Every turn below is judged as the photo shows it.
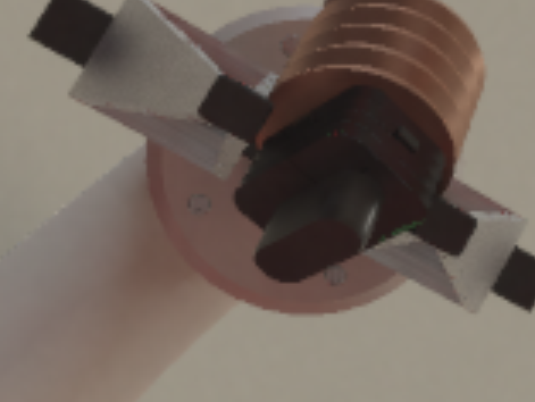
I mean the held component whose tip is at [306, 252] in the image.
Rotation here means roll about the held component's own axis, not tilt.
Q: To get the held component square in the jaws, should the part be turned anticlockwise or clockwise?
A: anticlockwise

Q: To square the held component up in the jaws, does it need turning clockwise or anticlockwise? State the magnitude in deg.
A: 19° anticlockwise
